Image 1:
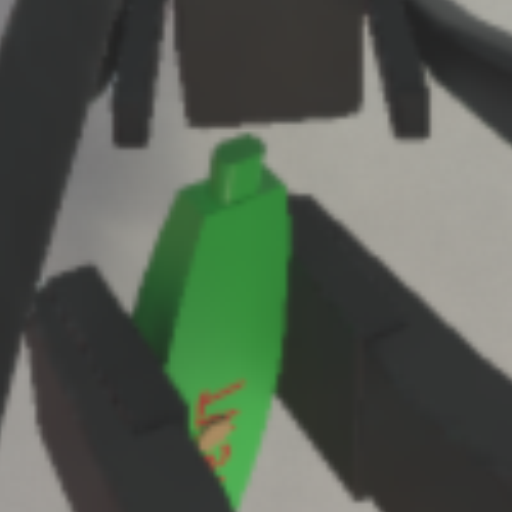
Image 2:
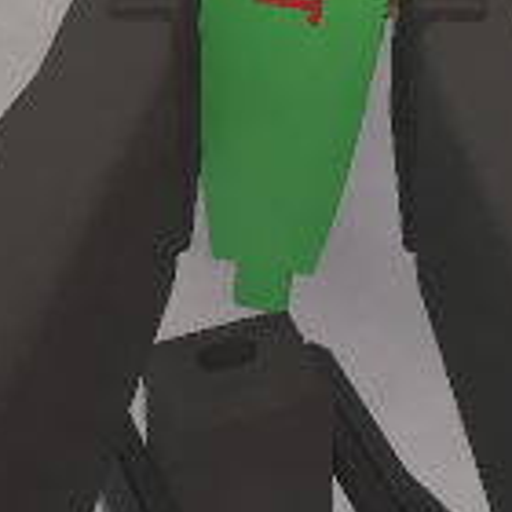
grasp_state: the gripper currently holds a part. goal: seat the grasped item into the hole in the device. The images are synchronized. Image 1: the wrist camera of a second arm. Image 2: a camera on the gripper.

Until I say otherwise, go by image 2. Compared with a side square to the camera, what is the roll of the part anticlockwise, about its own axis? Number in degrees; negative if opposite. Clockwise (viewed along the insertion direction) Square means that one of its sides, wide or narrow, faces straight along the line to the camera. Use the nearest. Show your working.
Across its tip, its midline runs from (232, 296) to (288, 306)
Square to the camera, that would run from (231, 298) to (289, 304)
So it's rolled about 6° clockwise
So: -6
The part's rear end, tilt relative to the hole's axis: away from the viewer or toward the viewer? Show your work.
Tip at (260, 301)
20 mm back along its center line: (283, 111)
If it were straight, that would be at (258, 124)
The difference has a component of 15.4 px away from the viewer
At about 5.92 px/mm, that's 15.4 / 5.92 = 2.6 mm
Its rear end leans asin(2.6 / 20) = 7° that way, so its tip points toward the viewer
So: Away
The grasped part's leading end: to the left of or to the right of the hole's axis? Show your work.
Tip at (260, 301), hole at (226, 353)
Gap along the axis ≈ 6.0 mm
Pushed straight in, it lands at (260, 350)
Its miss has a component of 34.7 px to the right
Scale that way ≈ 10.21 px/mm
Offset = 34.7 / 10.21 = 3.4 mm
So: Right
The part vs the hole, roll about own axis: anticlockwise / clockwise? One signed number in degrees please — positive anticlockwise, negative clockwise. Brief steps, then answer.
Across its tip, its midline runs from (232, 296) to (288, 306)
Matched to the hole, that would run from (233, 305) to (287, 298)
So it's rolled about 30° clockwise
So: -30
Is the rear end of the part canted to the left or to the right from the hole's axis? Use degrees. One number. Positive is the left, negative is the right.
-7
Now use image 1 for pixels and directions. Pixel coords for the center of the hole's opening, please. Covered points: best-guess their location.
(272, 89)
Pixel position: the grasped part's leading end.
(239, 148)
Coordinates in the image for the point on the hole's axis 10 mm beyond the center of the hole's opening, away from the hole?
(273, 174)
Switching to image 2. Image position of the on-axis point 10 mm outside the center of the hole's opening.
(224, 271)
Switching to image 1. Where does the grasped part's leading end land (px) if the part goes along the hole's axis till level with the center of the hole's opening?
(237, 97)
